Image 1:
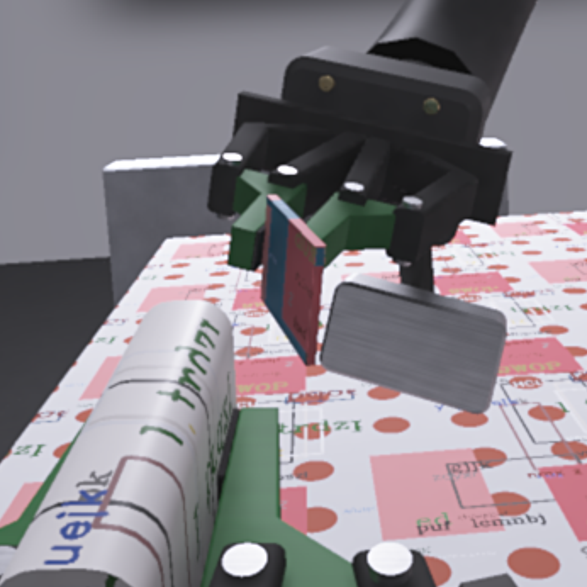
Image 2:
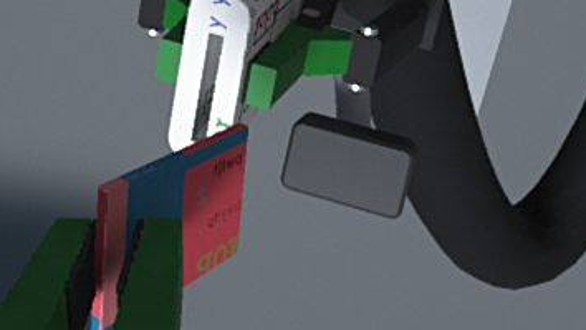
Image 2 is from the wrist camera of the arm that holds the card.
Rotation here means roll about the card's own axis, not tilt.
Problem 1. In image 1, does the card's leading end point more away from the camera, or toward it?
Toward
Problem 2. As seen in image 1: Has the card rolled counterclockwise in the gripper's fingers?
Yes
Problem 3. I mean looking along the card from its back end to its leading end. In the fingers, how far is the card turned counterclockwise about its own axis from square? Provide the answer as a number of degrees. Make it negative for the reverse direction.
-6
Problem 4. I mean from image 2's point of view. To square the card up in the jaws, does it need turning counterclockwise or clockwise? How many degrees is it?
Counterclockwise, 6 degrees
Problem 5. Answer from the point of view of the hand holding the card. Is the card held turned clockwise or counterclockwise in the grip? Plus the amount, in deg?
Clockwise, 6 degrees
